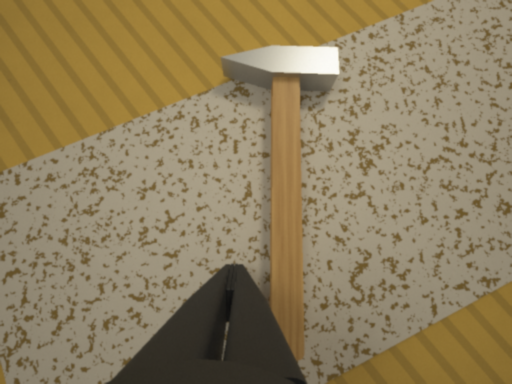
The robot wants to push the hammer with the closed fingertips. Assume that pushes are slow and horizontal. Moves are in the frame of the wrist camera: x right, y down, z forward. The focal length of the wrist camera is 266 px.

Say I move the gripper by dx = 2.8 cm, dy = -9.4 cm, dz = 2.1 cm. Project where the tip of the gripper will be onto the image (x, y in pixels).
[276, 133]

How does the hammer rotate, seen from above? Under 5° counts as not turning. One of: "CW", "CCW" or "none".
CCW

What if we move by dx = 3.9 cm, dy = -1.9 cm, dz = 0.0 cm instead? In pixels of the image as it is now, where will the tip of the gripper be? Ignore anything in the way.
[297, 246]
